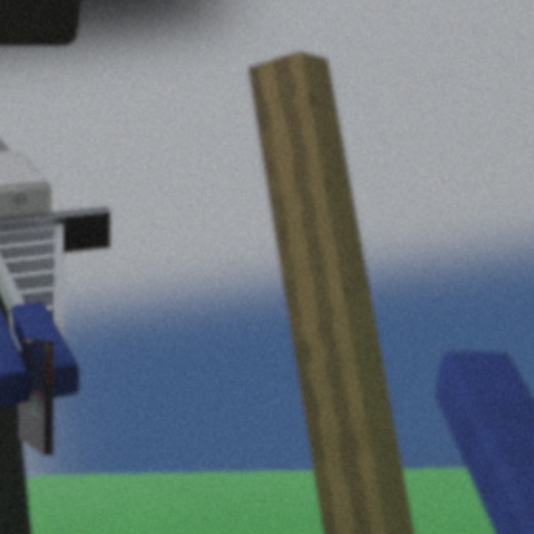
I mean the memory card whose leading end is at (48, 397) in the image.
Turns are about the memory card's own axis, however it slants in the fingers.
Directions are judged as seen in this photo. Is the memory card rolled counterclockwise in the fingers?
No

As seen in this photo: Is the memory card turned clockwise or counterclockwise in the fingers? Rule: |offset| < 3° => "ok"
Clockwise

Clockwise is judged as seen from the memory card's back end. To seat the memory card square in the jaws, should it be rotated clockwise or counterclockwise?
Clockwise
